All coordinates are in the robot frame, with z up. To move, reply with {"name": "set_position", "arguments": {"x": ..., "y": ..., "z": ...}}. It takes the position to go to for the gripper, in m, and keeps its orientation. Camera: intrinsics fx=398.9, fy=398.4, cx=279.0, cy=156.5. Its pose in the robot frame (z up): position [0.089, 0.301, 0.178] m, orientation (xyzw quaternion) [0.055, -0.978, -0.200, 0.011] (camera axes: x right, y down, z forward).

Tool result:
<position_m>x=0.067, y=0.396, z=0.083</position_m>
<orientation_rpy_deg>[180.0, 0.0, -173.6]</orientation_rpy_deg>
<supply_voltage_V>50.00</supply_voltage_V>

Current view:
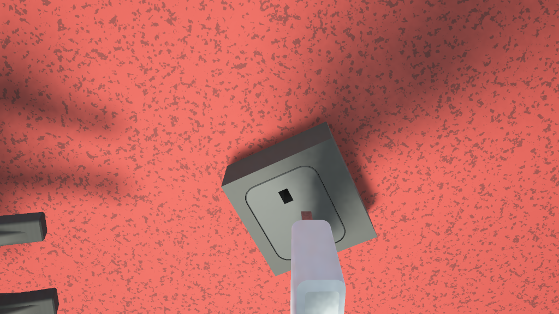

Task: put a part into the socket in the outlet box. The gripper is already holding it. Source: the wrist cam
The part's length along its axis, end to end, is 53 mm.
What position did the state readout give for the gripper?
x=0.067, y=0.396, z=0.083
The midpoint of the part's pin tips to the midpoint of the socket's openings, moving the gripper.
{"name": "set_position", "arguments": {"x": 0.070, "y": 0.396, "z": 0.065}}
